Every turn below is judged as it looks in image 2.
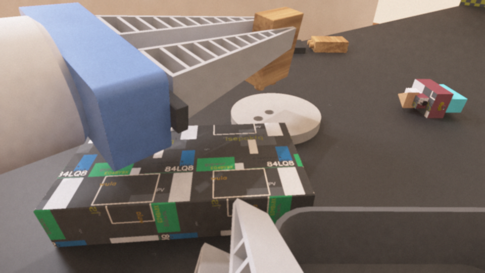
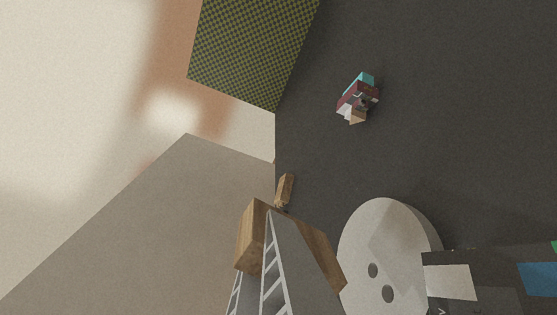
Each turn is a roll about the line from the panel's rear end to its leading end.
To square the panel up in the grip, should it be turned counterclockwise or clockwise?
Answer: Clockwise
